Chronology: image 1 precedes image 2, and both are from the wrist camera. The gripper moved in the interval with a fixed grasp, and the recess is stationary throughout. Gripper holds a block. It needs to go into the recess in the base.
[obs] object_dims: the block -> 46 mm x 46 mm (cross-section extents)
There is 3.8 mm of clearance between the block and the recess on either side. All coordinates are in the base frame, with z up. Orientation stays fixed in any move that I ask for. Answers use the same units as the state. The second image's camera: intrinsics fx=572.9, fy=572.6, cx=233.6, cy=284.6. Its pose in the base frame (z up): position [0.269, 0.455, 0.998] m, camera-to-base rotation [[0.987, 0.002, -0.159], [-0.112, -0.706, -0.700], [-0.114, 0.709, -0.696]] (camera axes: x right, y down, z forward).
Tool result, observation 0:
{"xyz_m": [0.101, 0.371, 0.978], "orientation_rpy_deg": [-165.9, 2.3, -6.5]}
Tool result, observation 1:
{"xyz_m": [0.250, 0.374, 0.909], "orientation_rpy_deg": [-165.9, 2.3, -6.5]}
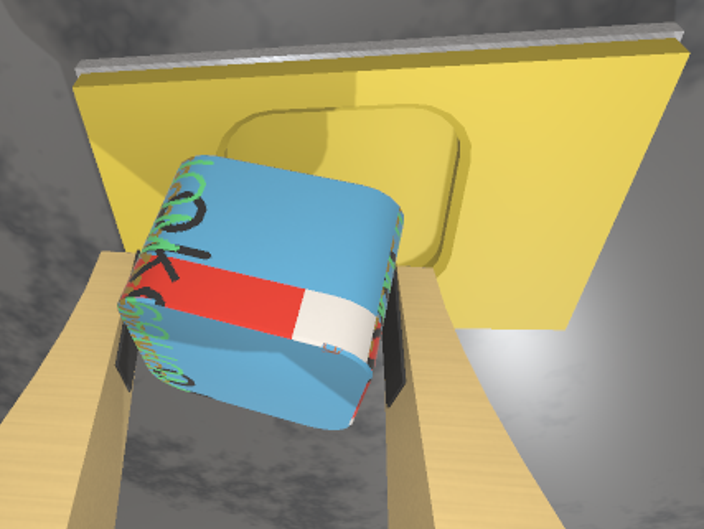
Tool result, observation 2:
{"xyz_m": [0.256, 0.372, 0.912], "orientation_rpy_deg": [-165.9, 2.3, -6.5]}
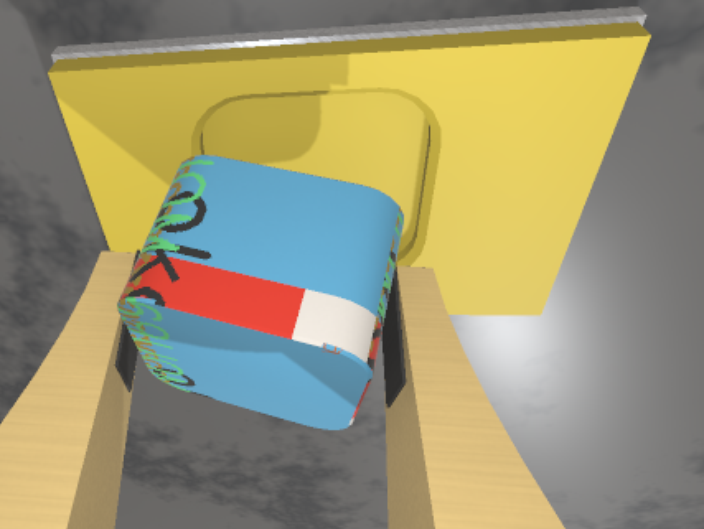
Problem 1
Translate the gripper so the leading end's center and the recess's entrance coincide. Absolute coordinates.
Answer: [0.261, 0.367, 0.891]
